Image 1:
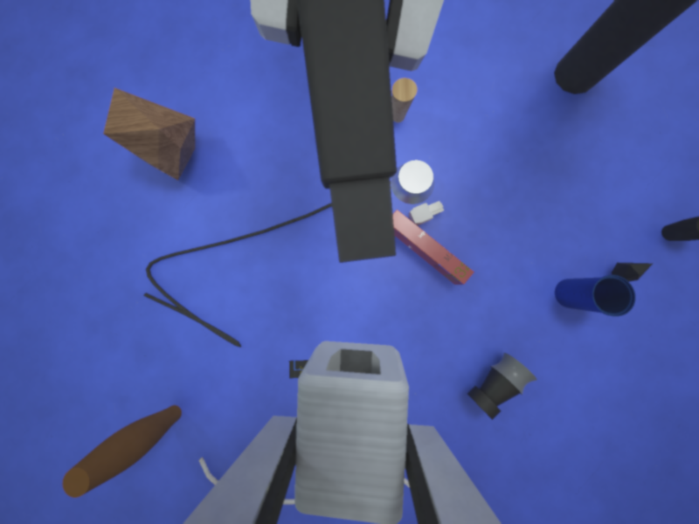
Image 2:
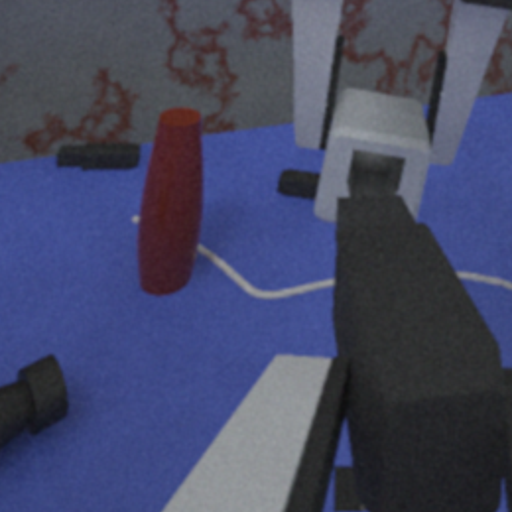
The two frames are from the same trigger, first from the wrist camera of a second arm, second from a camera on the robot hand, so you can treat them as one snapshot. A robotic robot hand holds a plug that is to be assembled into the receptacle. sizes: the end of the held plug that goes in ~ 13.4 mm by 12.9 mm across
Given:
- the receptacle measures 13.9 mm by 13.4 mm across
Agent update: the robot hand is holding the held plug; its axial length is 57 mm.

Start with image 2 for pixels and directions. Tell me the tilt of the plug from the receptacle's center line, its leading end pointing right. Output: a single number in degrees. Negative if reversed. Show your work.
Leading end at (367, 229)
50 mm back along its center line: (429, 413)
If it were straight, that would be at (354, 480)
The difference has a component of 72.2 px right
At about 8.89 px/mm, that's 72.2 / 8.89 = 8.1 mm
Its back end leans asin(8.1 / 50) = 9° that way, so its leading end points left
Answer: -9
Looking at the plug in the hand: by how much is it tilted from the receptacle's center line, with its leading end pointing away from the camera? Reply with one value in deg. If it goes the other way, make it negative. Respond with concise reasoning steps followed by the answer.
If it were straight, the plug would be seen about 31° from end-on
It's seen about 24° from end-on
Its back end leans 31 - 24 = 7° toward the camera, so its leading end points away from the camera
Answer: 7
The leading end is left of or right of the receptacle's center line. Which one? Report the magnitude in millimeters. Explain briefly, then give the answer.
Leading end at (367, 229), receptacle at (374, 179)
Gap along the axis ≈ 28.4 mm
Pushed straight in, it lands at (371, 165)
Its miss has a component of 3.8 px left
Scale that way ≈ 4.02 px/mm
Offset = 3.8 / 4.02 = 0.9 mm
Answer: Left, 0.9 mm
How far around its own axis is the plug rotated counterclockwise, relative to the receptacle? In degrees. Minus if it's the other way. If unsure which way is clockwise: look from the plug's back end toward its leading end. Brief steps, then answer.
Across its leading end, its midline runs from (335, 231) to (399, 227)
Matched to the receptacle, that would run from (335, 226) to (398, 232)
So it's rolled about 8° counterclockwise
Answer: 8
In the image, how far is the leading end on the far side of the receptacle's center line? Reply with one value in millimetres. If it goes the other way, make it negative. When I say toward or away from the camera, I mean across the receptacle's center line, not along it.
-3.7
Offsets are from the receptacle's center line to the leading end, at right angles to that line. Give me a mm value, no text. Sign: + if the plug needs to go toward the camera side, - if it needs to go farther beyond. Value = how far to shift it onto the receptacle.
-3.7
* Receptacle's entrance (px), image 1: (354, 360)
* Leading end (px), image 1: (364, 254)
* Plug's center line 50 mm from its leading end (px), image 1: (339, 21)
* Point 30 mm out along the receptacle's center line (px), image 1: (359, 248)
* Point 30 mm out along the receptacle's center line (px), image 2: (371, 251)
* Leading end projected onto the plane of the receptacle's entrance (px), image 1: (359, 366)
